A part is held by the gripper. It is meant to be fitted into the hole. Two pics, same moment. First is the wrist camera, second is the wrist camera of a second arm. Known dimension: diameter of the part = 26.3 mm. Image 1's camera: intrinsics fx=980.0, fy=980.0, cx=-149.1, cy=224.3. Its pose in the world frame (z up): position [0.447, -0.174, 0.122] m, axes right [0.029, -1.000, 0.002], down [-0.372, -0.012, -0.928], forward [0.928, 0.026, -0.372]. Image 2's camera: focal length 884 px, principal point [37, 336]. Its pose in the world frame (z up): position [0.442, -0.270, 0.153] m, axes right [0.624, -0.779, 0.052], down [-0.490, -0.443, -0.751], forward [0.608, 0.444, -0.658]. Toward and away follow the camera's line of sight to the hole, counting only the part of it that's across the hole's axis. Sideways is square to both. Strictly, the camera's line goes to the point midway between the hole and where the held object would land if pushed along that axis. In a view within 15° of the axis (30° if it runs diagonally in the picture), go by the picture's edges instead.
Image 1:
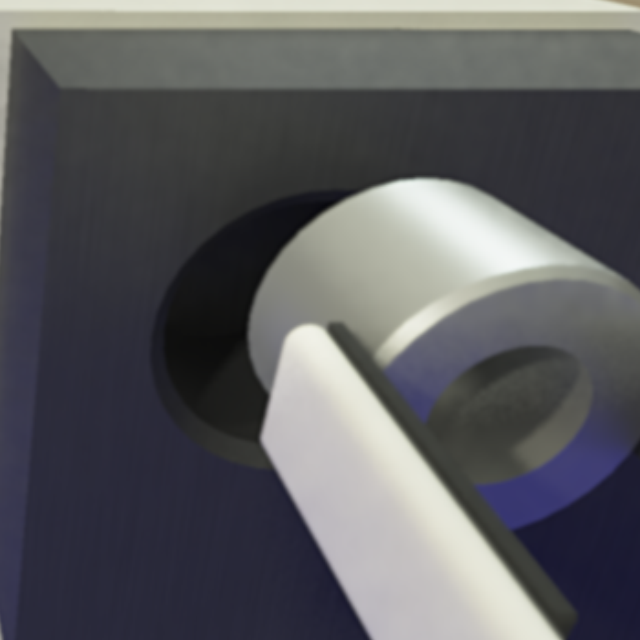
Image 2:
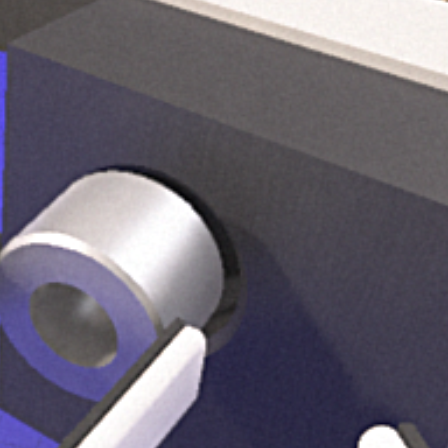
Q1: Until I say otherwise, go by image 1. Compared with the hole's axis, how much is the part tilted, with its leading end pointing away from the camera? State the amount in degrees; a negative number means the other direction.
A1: -6
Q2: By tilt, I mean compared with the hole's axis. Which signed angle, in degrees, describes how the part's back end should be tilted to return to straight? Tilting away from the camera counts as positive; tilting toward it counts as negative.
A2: -6°
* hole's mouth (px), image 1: [308, 337]
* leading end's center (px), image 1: [387, 309]
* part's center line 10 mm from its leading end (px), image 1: [454, 370]
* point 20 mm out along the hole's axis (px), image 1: [409, 449]
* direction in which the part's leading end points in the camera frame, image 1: [-0.07, -0.43, 0.90]
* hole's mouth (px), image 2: [146, 267]
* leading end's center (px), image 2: [134, 257]
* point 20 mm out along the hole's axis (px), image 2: [70, 333]
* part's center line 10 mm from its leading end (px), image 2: [98, 297]
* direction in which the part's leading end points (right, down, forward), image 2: [0.54, -0.58, 0.61]
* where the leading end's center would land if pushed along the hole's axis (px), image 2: [166, 230]
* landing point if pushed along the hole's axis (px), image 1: [343, 270]
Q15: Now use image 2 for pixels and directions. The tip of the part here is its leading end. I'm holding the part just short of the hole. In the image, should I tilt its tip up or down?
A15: Down
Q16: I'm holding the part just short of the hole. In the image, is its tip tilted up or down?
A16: Up
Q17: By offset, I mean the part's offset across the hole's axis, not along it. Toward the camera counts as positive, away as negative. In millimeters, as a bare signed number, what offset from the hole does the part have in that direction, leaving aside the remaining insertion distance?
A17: 7.7
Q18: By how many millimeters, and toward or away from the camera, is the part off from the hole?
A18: 7.7 mm toward the camera.
